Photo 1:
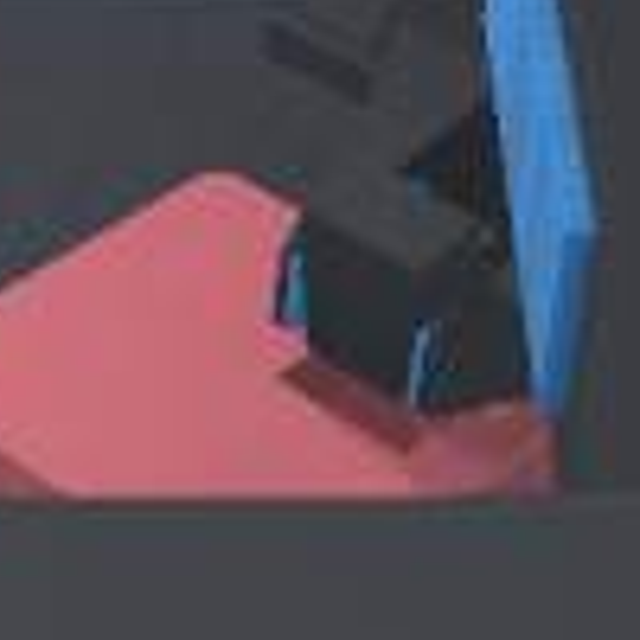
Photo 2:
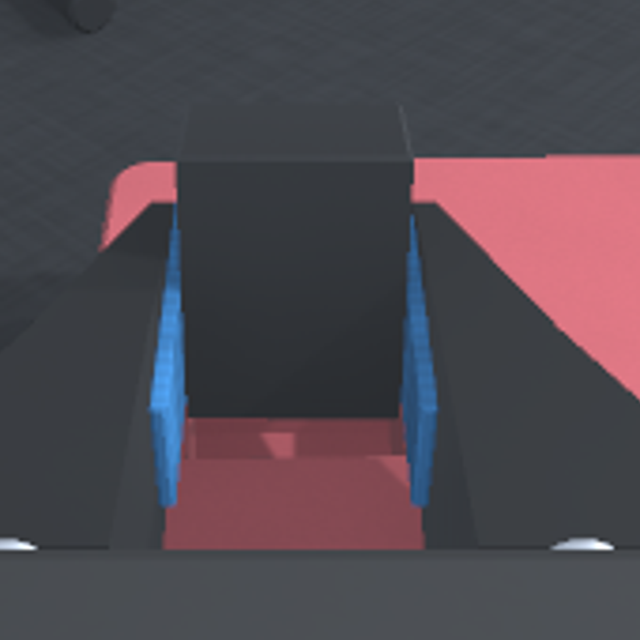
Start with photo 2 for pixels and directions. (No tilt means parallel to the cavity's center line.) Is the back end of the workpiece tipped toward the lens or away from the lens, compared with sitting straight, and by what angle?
Away from the lens, 10°
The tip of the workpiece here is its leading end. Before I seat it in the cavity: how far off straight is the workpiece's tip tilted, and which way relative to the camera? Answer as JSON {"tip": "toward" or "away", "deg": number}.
{"tip": "toward", "deg": 10}
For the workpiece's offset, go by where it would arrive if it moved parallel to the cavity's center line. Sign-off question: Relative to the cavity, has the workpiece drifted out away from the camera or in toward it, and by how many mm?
In toward the camera, 2.5 mm
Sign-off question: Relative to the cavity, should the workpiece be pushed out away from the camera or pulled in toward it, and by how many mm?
Out away from the camera, 2.5 mm
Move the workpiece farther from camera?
Yes
